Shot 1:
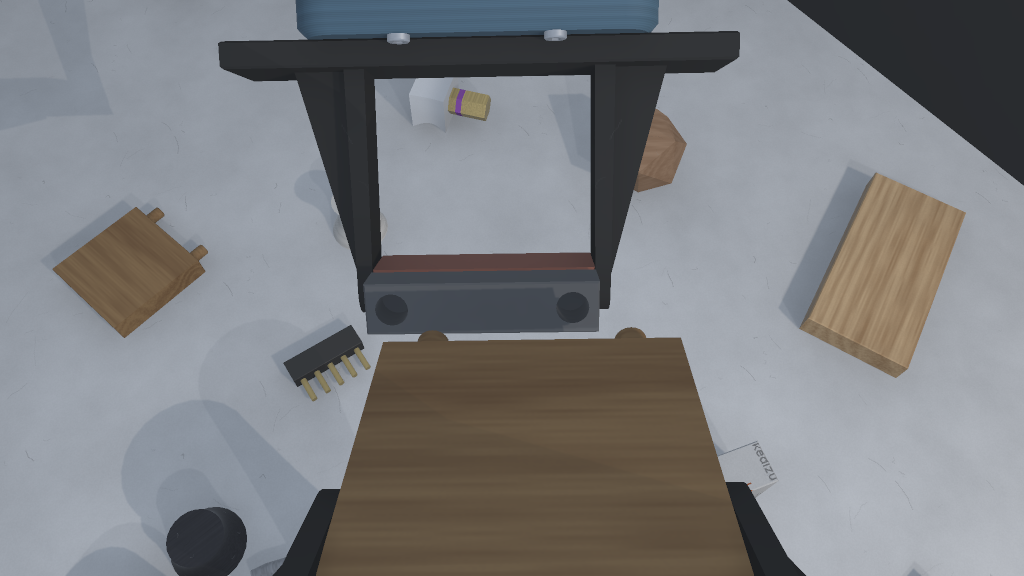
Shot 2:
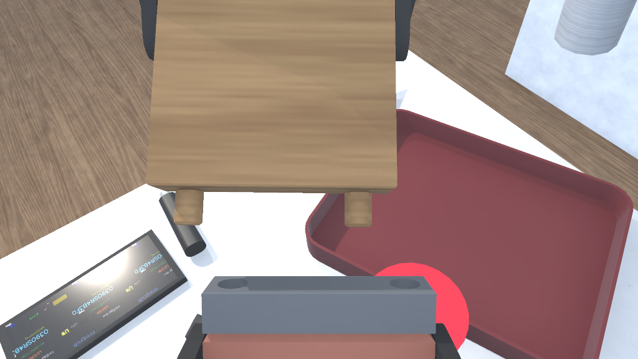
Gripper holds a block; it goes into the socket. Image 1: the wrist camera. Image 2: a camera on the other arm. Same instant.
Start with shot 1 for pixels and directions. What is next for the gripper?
Swing the block's rear end 14° toward the viewer, pivoting on its leading end. Shift the block 11.0 mm to the left and 1.5 mm toward the viewer. Then guide it straight in.

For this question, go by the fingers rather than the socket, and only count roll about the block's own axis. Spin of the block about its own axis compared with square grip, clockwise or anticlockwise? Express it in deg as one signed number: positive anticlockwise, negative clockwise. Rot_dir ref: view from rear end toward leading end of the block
0
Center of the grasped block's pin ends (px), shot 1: [531, 340]
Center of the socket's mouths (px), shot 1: [481, 308]
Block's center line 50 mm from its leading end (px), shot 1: [532, 538]
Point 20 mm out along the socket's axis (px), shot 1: [476, 342]
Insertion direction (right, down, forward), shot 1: [0.01, -0.30, 0.95]
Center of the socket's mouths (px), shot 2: [318, 283]
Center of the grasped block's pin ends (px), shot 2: [273, 225]
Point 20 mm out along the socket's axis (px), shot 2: [318, 199]
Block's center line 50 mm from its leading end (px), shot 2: [278, 27]
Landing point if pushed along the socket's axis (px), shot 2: [273, 280]
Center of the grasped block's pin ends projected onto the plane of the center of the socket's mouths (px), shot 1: [530, 317]
